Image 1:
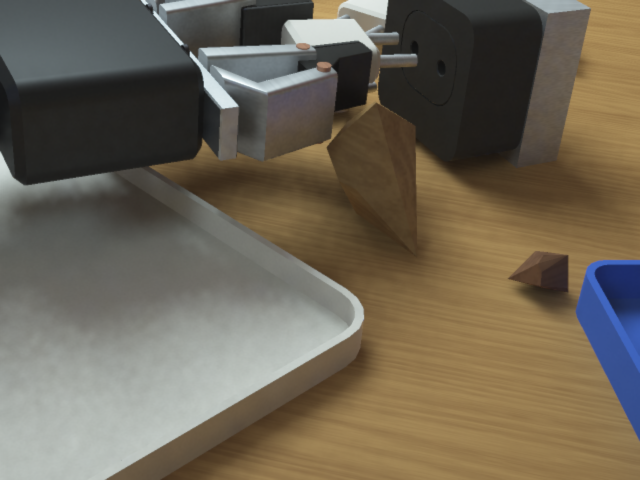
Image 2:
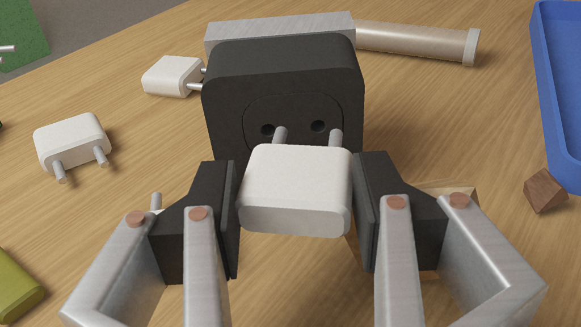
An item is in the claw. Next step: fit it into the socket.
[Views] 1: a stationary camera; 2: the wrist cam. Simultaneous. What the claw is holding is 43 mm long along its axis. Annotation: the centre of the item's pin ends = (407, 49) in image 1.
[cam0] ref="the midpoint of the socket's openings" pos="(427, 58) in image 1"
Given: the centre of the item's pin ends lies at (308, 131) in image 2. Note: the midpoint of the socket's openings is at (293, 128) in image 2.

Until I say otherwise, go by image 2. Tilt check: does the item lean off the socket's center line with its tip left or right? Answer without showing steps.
right
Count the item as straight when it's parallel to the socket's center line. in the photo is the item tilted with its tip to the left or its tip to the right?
right
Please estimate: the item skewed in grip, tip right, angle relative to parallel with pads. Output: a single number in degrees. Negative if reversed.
10
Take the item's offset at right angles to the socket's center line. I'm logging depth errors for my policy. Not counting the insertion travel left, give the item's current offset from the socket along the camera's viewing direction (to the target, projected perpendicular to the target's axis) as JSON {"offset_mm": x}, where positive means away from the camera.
{"offset_mm": -7.1}
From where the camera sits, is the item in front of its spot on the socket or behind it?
in front
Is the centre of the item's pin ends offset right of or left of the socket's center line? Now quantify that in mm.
right, 5.5 mm
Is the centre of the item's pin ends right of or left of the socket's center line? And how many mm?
right, 5.5 mm
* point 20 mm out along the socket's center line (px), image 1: (380, 64)
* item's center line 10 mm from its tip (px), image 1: (381, 50)
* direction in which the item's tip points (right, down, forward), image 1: [0.96, -0.08, 0.28]
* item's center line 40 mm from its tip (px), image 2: (292, 214)
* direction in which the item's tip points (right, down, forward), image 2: [0.15, -0.63, 0.77]
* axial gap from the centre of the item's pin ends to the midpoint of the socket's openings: 13.0 mm
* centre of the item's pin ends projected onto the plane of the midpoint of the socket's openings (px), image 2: (306, 111)
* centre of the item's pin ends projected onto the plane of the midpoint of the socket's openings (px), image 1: (437, 45)
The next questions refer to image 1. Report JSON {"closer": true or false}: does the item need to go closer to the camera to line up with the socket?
{"closer": false}
